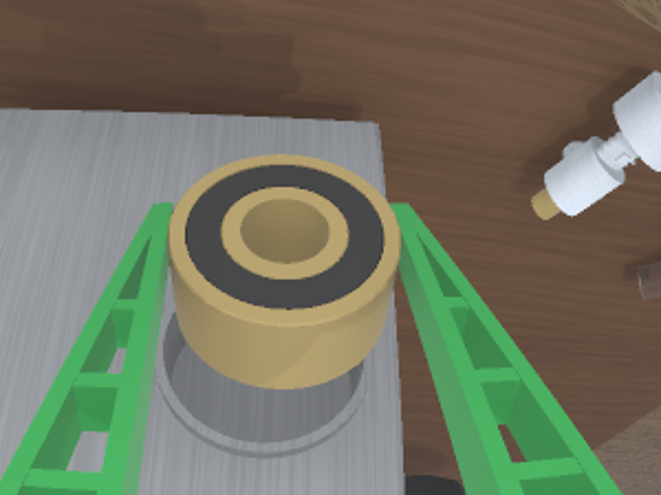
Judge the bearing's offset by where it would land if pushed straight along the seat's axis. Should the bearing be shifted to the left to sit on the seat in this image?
Yes

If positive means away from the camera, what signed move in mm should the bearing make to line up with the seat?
-4 mm

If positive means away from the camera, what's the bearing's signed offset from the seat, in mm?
+4 mm

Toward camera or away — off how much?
4 mm away from the camera.

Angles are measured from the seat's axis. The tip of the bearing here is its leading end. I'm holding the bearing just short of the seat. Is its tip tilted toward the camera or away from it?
Toward the camera.

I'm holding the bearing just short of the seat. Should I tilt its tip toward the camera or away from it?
Away from the camera.
